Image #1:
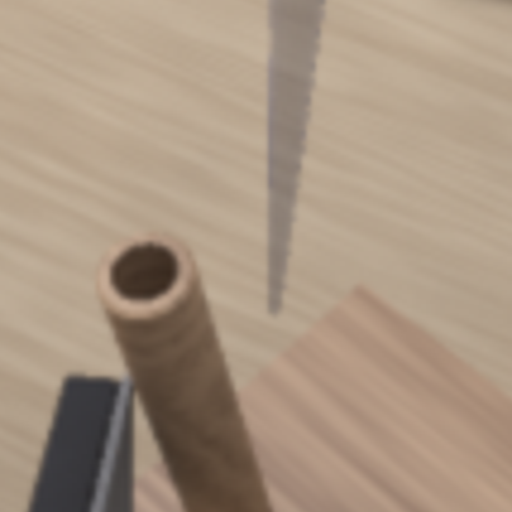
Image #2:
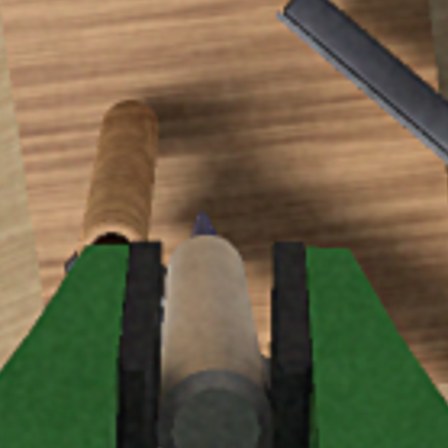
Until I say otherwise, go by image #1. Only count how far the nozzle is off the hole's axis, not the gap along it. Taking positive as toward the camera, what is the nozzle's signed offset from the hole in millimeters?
+8.0 mm
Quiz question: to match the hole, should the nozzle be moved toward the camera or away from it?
Away from it
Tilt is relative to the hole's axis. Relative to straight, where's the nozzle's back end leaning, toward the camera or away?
It's leaning away from the camera.
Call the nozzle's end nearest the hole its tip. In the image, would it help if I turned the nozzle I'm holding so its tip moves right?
Yes
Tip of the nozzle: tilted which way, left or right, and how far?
12° to the left
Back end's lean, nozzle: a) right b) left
a
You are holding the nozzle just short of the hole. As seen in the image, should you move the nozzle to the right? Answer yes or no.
No
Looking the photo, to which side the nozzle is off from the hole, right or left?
Right
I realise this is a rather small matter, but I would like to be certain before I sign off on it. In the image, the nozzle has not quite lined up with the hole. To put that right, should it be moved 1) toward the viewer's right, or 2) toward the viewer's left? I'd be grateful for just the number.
2
